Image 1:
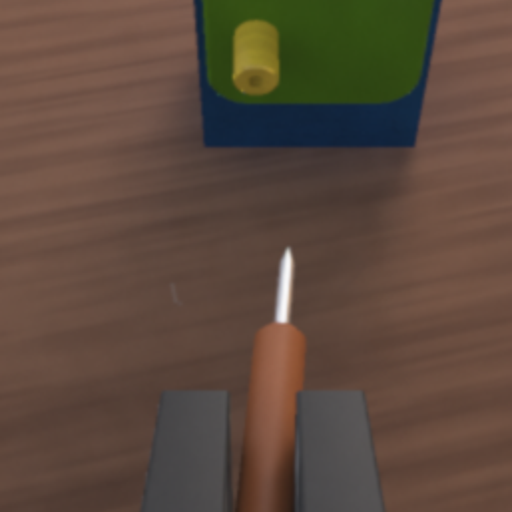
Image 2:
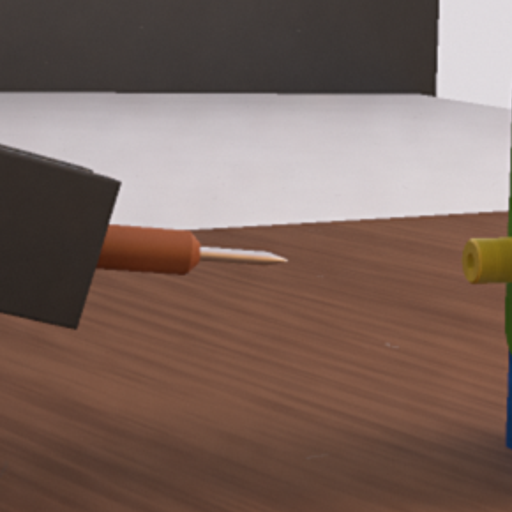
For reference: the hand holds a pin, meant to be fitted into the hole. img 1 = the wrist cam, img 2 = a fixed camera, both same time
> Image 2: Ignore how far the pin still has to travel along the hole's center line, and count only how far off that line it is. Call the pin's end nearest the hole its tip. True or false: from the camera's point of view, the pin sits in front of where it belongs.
True

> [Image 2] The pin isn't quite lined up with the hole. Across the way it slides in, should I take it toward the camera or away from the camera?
away

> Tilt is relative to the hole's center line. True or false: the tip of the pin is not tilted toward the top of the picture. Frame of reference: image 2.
True

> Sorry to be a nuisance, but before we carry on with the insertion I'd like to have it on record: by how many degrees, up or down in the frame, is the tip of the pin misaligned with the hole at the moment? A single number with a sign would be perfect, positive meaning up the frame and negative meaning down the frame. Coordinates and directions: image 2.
-6°

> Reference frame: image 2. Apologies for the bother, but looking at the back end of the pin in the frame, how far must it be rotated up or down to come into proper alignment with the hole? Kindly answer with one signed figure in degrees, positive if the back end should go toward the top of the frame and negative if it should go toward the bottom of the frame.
-6°

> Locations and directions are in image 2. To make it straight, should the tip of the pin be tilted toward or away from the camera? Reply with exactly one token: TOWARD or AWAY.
AWAY

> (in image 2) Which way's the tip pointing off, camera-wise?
Toward the camera.

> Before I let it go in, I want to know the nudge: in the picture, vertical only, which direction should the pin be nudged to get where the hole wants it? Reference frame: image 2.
Down

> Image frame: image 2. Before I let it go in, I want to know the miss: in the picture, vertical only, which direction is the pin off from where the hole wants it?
Up
